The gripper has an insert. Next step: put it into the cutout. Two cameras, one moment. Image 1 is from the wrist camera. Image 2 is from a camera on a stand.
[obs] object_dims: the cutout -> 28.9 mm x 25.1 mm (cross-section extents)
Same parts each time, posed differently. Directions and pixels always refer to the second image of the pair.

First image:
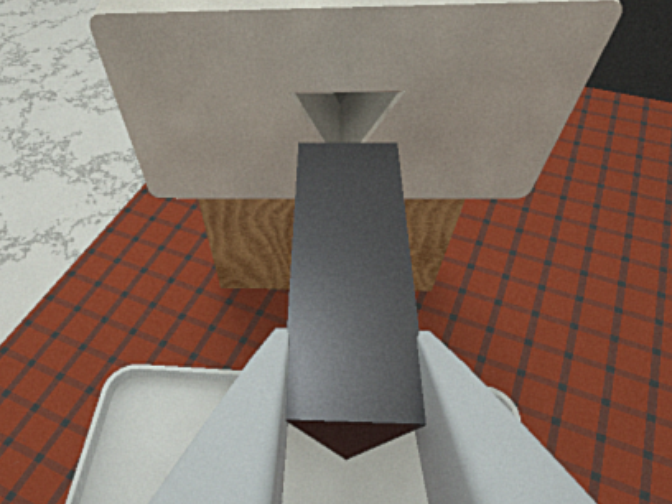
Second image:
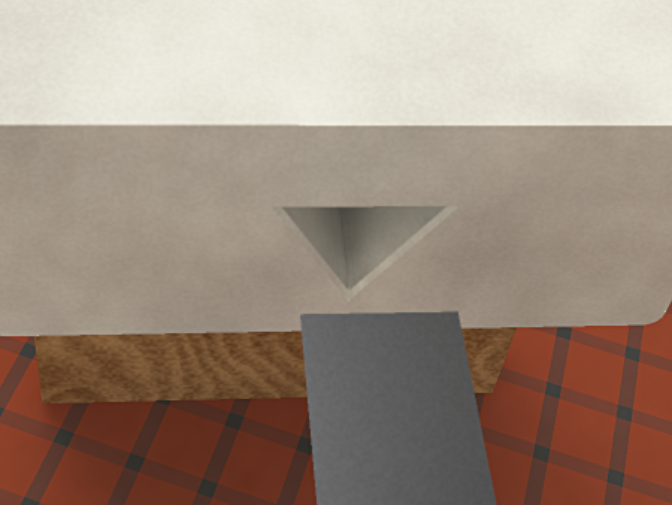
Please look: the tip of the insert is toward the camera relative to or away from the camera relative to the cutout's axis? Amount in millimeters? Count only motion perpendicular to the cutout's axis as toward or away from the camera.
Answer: 0.0 mm

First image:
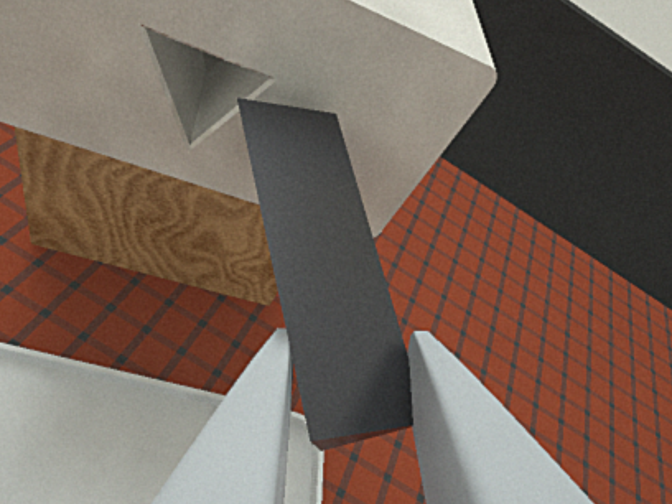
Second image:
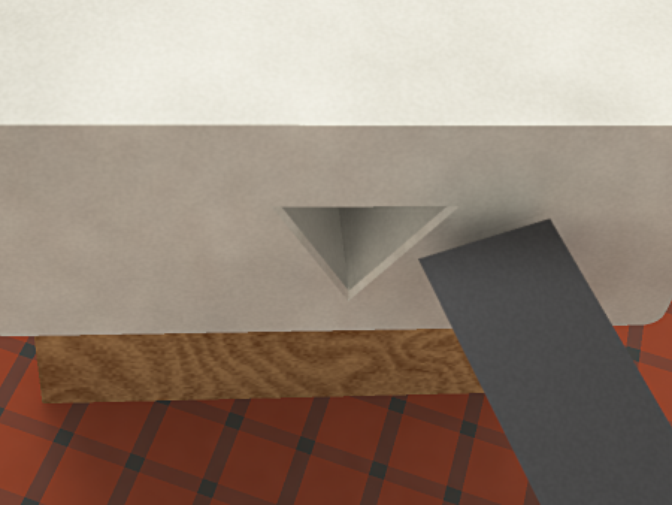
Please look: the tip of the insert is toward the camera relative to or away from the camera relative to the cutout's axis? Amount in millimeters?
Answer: Away, 4.9 mm

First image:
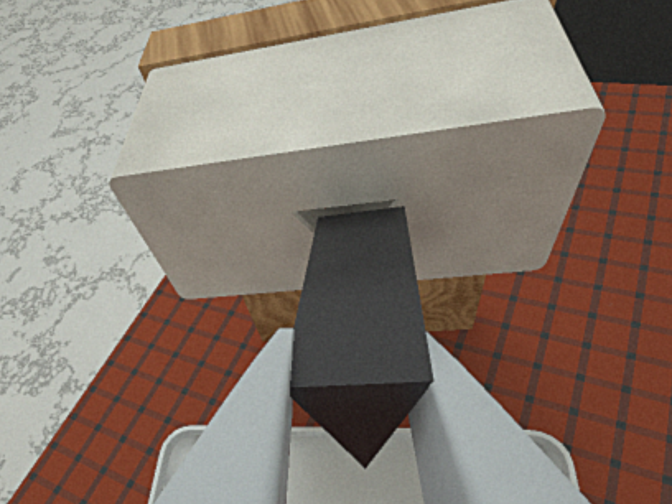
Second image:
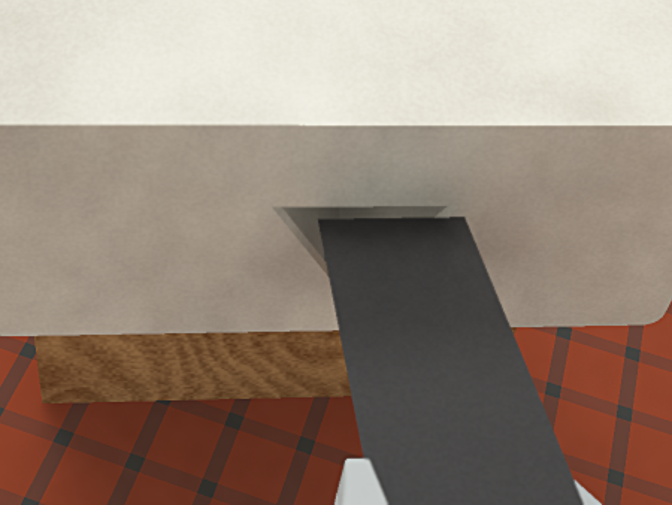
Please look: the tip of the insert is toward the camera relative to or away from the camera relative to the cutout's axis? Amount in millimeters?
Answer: Away, 1.3 mm

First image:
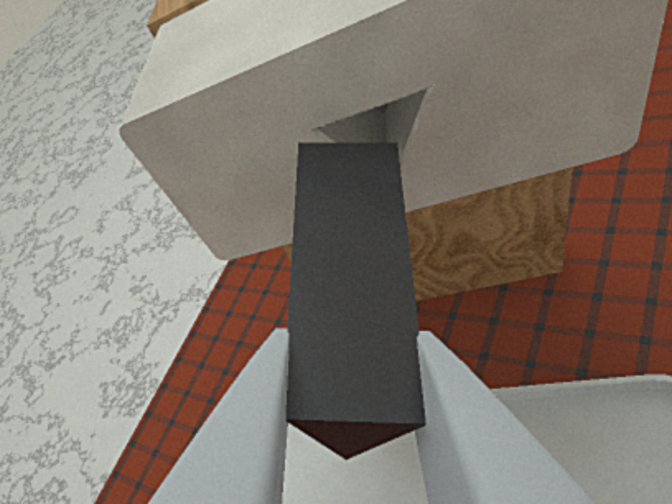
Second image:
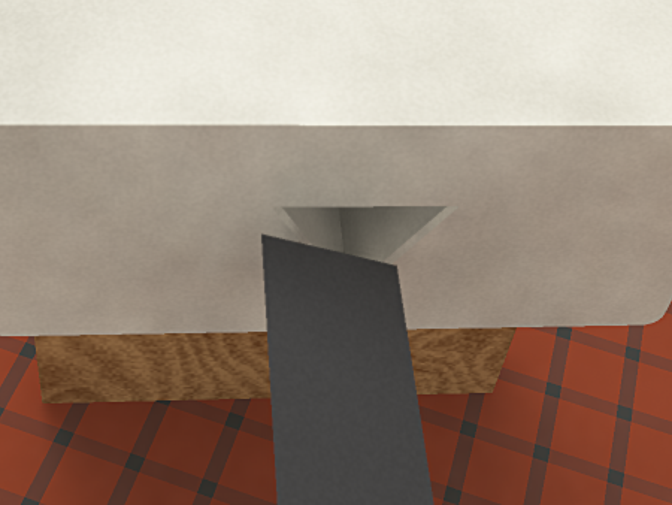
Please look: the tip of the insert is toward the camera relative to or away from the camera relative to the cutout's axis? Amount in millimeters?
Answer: Toward, 1.5 mm

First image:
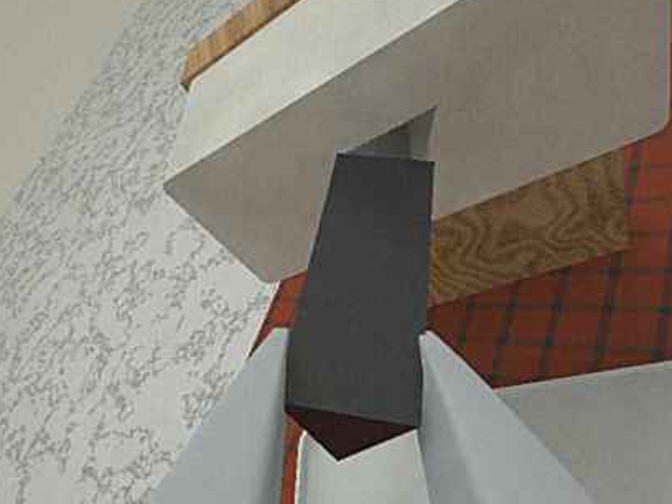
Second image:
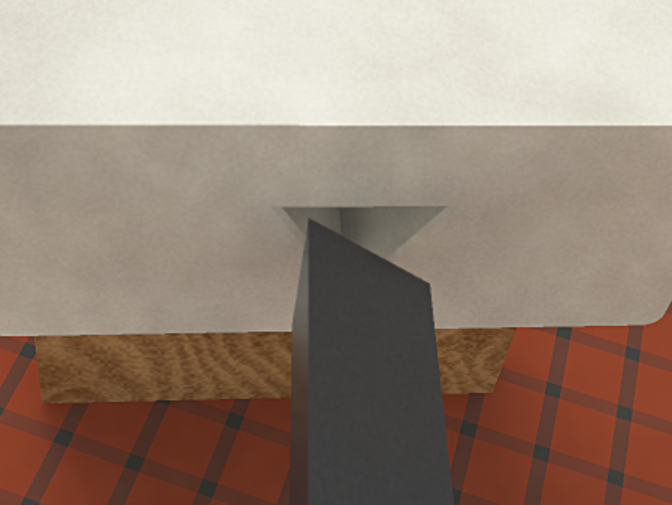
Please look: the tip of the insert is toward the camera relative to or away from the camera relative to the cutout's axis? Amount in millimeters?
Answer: Toward, 2.7 mm

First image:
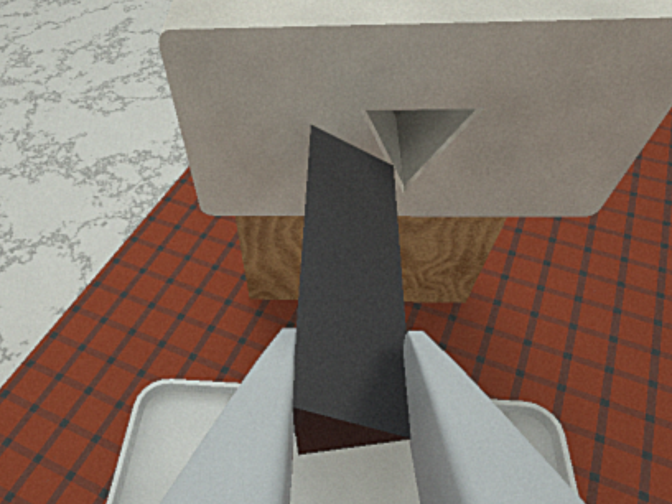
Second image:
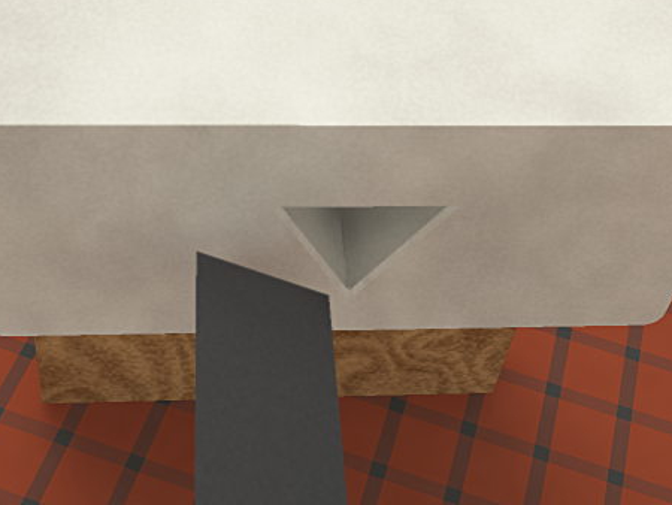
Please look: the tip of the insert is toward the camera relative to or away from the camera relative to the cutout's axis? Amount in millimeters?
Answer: Toward, 3.1 mm
